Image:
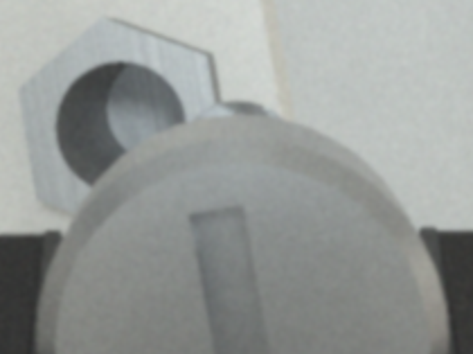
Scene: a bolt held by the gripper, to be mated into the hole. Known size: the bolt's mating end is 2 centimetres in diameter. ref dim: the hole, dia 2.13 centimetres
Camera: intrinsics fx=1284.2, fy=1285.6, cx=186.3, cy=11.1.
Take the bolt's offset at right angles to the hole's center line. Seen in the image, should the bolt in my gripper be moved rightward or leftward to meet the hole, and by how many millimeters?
Leftward, 19.0 mm
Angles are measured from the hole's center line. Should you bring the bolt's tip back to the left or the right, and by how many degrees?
The right, 4°
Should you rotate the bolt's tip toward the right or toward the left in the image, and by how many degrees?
Toward the right, 4°
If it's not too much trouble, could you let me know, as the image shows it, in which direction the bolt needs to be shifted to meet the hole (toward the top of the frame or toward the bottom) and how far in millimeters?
Toward the top of the frame, 4.8 mm
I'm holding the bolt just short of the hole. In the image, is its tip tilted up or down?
Up
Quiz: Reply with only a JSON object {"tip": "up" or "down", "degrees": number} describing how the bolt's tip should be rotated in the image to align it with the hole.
{"tip": "down", "degrees": 6}
